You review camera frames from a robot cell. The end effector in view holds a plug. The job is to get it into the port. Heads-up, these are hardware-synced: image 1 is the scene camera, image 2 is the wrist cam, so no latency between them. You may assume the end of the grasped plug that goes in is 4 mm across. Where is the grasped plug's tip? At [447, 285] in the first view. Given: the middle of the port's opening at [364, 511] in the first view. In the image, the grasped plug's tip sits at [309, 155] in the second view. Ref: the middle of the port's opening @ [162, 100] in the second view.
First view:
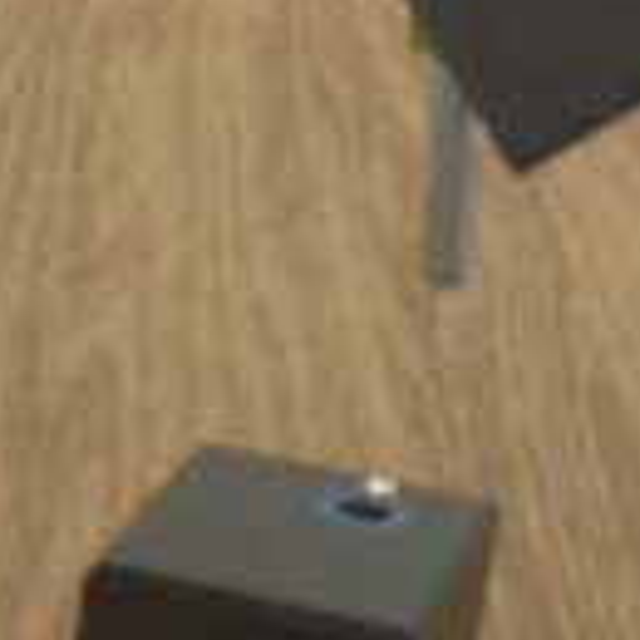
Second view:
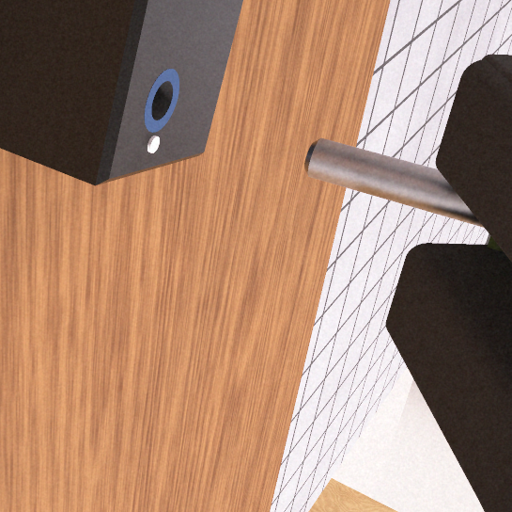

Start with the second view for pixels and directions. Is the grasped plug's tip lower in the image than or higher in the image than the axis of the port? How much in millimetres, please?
0.7 mm lower
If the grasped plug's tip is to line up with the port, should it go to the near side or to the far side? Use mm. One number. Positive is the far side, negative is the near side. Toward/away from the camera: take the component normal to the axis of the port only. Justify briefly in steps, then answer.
The second view: tip at [309, 155], port at [162, 100]
The first view: tip at [447, 285], port at [364, 511]
Let g be the gap along the axis, d the offset away from the second view's camera, and s the offset downward in the second view
s ≈ 0.7 mm
In the second view it looks 15.6 mm out along the axis: 0.9 g + 0.44 d = 15.6
In the first view it looks 3.5 mm across the axis (right is positive): -0.92 d + 0.4 s = 3.5
Solving: g = 19.0 mm, d = -3.5 mm
=> 3.5
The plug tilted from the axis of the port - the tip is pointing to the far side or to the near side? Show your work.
Tip at [309, 155]
10 mm back along its center line: [411, 184]
If it were straight, that would be at [408, 188]
The difference has a component of 2.0 px to the far side
At about 2.16 px/mm, that's 2.0 / 2.16 = 0.9 mm
Its tail end leans asin(0.9 / 10) = 5° that way, so its tip points to the near side
=> Near side
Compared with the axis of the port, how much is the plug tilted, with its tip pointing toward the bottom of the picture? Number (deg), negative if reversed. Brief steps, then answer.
Tip at [309, 155]
10 mm back along its center line: [411, 184]
If it were straight, that would be at [408, 188]
The difference has a component of 4.9 px toward the top of the picture
At about 10.8 px/mm, that's 4.9 / 10.8 = 0.5 mm
Its tail end leans asin(0.5 / 10) = 3° that way, so its tip points toward the bottom of the picture
=> 3
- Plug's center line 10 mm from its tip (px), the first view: [453, 154]
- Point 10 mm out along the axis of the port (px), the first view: [383, 390]
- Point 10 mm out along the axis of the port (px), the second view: [241, 126]
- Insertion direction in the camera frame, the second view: [-0.79, -0.36, 0.50]
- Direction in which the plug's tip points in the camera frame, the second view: [-0.85, -0.32, 0.43]
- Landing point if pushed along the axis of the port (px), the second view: [146, 102]
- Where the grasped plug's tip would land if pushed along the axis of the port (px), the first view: [409, 521]
